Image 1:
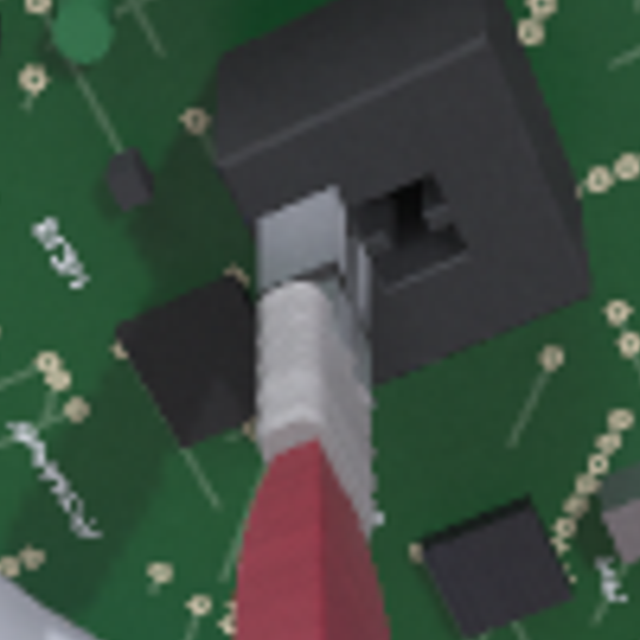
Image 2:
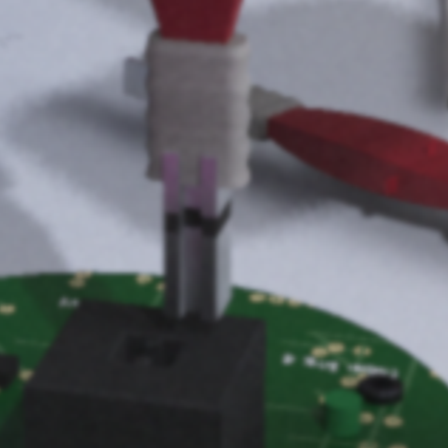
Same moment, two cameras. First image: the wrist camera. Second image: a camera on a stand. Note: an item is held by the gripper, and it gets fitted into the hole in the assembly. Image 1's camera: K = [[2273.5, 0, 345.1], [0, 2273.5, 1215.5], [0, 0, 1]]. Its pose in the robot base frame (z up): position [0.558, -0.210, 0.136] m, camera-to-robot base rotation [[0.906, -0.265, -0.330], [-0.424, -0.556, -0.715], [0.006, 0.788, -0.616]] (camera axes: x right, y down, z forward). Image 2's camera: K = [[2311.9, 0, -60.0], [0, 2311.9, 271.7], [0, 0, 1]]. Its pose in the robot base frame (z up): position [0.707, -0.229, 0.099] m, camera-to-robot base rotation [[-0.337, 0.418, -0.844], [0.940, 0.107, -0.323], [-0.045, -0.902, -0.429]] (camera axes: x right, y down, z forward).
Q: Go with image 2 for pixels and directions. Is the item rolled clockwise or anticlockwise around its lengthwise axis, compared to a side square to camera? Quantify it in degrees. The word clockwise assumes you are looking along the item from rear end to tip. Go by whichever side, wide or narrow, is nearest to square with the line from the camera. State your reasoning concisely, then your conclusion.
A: Across its tip, its midline runs from (171, 305) to (223, 312)
Square to the camera, that would run from (170, 308) to (224, 308)
So it's rolled about 15° clockwise
Answer: 15° clockwise
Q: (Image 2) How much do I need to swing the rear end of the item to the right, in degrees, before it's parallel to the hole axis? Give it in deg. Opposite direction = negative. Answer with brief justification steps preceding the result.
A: Tip at (197, 308)
20 mm back along its center line: (197, 99)
If it were straight, that would be at (198, 98)
The difference has a component of 0.6 px to the left
At about 11.8 px/mm, that's 0.6 / 11.8 = 0.1 mm
Its rear end leans asin(0.1 / 20) = 0° that way
Answer: 0
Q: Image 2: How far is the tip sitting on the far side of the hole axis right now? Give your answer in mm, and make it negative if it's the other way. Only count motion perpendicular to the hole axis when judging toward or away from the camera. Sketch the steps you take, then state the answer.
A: Image 2: tip at (197, 308), hole at (147, 348)
Image 1: tip at (313, 236), hole at (408, 234)
Let g be the gap along the axis, d the offset away from image 2's camera, and s the offset to the right in image 2
s ≈ 4.4 mm
In image 2 it looks 3.6 mm out along the axis: 0.89 g + 0.46 d - 0.01 s = 3.6
In image 1 it looks -5.6 mm across the axis (right is positive): -0.81 d - 0.59 s = -5.6
Solving: g = 2.2 mm, d = 3.7 mm
Answer: 3.7
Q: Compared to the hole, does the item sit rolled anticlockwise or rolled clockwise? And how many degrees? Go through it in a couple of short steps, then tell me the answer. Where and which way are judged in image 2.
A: Across its tip, its midline runs from (171, 305) to (223, 312)
Matched to the hole, that would run from (171, 305) to (223, 311)
So it's rolled about 1° clockwise
Answer: 1° clockwise
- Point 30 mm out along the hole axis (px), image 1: (421, 533)
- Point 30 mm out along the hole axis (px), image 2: (144, 26)
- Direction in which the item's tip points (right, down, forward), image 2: [0.05, 0.90, 0.44]
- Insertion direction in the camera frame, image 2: [0.04, 0.90, 0.43]
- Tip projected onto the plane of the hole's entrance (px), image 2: (197, 329)
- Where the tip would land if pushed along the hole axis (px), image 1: (313, 218)
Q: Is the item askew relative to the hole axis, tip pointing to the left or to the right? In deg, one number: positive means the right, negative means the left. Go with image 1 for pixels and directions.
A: -1
